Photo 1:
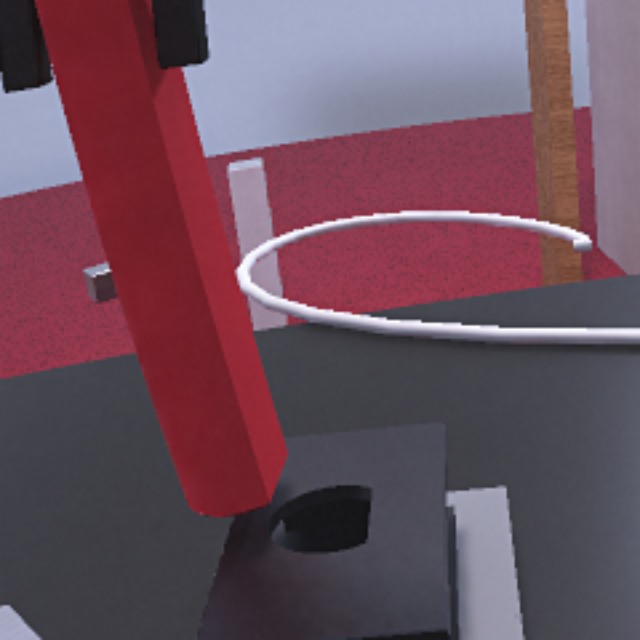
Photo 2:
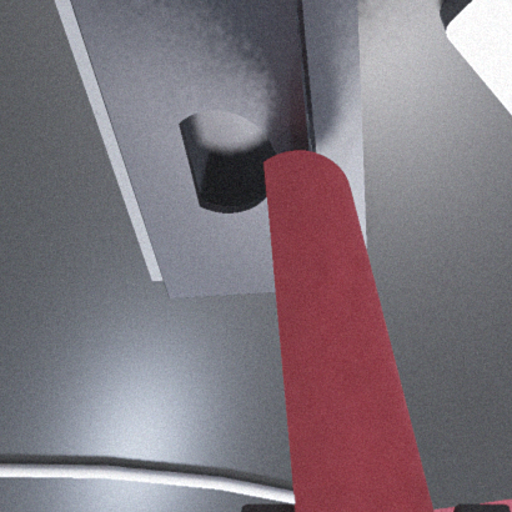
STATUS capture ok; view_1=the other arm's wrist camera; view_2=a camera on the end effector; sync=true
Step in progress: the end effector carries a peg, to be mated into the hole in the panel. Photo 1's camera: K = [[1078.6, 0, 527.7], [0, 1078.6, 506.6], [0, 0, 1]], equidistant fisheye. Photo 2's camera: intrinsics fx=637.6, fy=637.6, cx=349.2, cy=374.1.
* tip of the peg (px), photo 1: [247, 486]
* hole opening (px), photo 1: [331, 517]
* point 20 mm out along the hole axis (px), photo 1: [316, 429]
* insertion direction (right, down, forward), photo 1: [0.07, 0.86, 0.50]
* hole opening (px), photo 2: [221, 165]
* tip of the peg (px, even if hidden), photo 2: [298, 198]
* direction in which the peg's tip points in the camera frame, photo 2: [-0.14, -0.73, 0.67]
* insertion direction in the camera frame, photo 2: [-0.03, -0.73, 0.69]
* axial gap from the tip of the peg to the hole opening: 5 mm
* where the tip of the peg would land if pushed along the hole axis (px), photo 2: [298, 187]
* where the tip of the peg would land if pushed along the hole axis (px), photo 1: [252, 508]
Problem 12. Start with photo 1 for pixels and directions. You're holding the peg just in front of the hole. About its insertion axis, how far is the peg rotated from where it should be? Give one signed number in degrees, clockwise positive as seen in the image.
+3°
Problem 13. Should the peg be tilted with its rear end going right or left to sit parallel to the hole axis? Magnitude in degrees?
6° right
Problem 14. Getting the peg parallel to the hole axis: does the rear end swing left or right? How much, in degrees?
6° right
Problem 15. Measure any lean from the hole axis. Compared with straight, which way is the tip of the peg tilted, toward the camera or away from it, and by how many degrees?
Toward the camera, 2°
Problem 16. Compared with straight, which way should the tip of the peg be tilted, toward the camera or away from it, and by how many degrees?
Away from the camera, 2°
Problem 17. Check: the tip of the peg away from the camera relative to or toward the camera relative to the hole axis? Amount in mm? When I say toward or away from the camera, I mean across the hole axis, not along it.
11 mm away
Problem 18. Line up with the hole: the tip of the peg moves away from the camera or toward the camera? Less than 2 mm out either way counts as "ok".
toward
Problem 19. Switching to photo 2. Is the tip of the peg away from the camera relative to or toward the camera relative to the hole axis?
away
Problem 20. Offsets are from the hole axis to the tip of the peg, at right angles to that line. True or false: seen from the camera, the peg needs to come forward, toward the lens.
True
